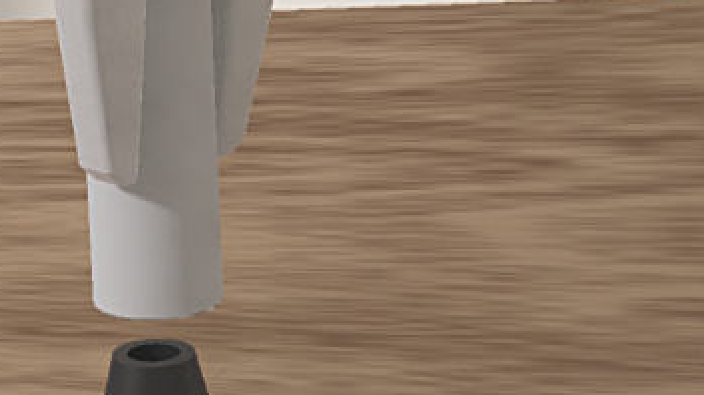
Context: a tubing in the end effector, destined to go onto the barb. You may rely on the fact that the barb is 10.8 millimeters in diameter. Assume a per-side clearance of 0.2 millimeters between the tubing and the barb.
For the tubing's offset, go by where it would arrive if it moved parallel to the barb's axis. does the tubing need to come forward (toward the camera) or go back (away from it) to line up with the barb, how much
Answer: forward, 3 mm
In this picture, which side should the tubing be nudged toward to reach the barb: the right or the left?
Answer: It should be nudged toward the left.
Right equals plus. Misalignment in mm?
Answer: 1 mm
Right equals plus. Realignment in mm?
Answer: -1 mm
